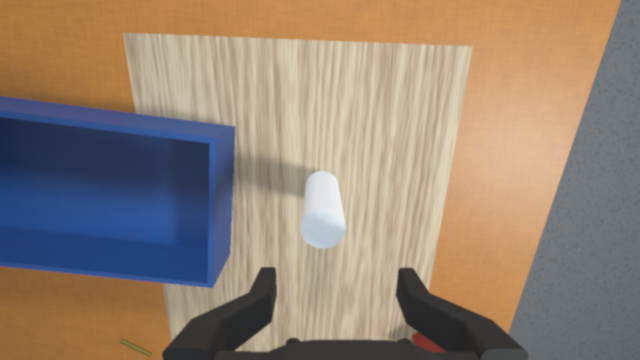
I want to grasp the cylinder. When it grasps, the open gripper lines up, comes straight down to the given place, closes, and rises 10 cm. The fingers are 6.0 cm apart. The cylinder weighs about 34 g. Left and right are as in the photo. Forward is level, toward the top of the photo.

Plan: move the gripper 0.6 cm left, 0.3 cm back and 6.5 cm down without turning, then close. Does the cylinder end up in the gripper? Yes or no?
No

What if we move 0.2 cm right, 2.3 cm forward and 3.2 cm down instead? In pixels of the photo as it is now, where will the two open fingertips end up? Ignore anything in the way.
[284, 212] and [389, 213]

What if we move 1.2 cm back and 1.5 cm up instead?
[273, 325] and [403, 325]

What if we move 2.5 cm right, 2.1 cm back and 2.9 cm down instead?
[325, 280] and [423, 280]

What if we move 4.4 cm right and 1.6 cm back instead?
[362, 307] and [478, 307]
